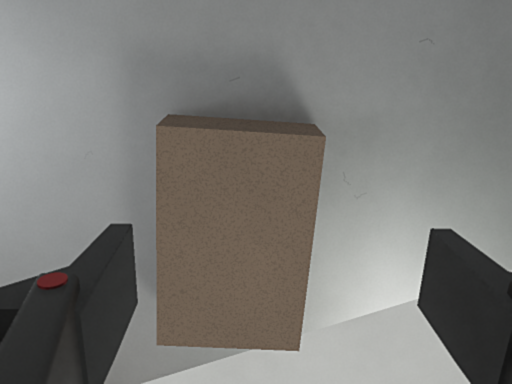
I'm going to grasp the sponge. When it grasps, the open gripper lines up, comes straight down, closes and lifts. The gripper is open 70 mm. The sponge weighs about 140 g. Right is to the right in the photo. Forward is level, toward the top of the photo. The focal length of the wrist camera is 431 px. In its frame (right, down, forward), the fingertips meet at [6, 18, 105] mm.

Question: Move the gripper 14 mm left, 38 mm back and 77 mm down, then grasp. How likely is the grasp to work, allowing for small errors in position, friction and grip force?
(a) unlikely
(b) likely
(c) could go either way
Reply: b

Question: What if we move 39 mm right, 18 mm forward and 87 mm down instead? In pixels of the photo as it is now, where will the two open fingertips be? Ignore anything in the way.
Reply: [274, 125] and [438, 129]

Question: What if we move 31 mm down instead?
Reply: [159, 215] and [384, 219]

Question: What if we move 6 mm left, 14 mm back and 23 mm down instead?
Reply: [138, 269] and [368, 271]
